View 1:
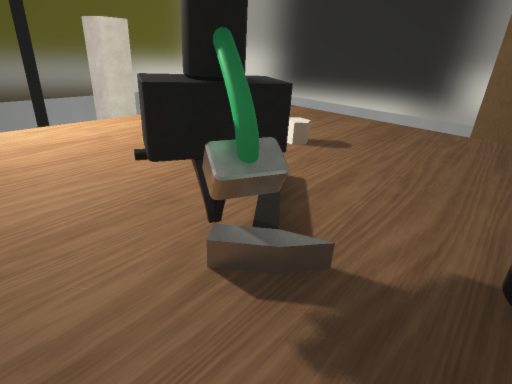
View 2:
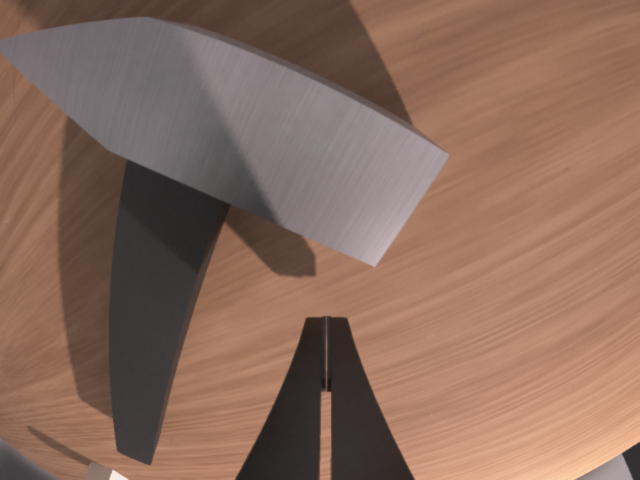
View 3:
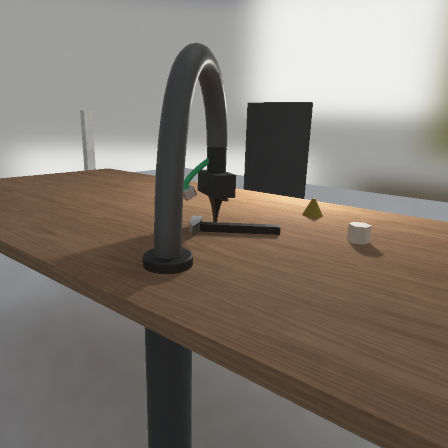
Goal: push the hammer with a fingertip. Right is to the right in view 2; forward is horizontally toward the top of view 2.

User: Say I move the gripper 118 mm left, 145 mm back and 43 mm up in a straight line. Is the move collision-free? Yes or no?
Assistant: Yes
